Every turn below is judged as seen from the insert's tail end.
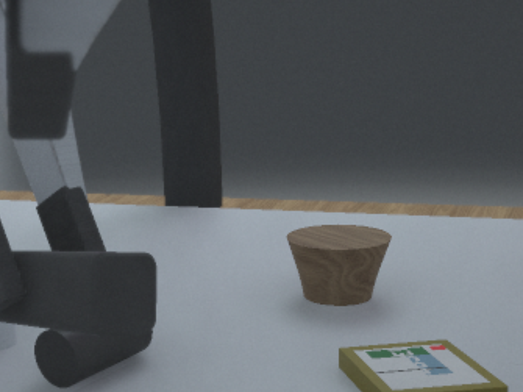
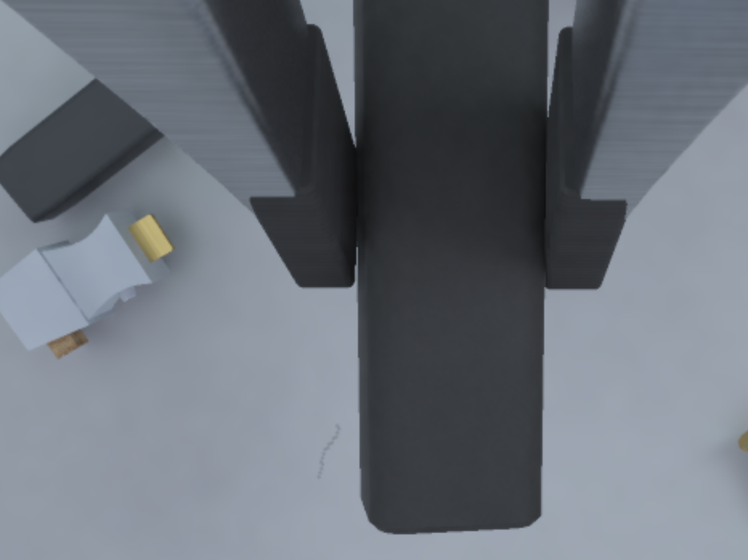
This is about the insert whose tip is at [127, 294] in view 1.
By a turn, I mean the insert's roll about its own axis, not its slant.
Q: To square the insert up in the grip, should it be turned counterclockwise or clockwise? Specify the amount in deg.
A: clockwise, 12°
